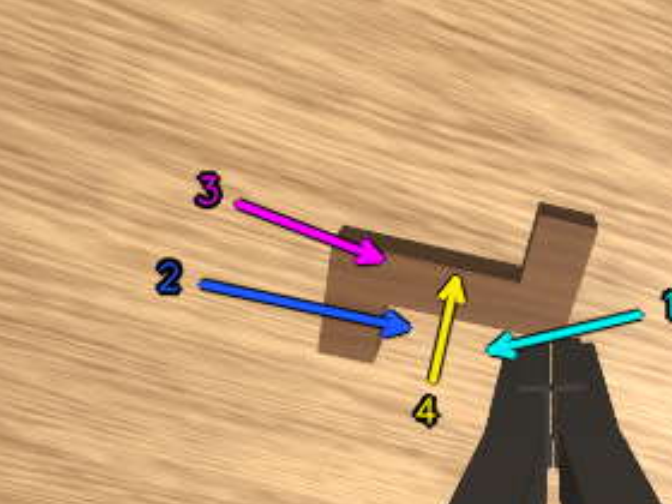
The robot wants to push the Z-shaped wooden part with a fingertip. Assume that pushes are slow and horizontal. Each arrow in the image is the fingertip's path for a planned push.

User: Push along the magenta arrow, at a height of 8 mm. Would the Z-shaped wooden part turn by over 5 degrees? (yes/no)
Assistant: no
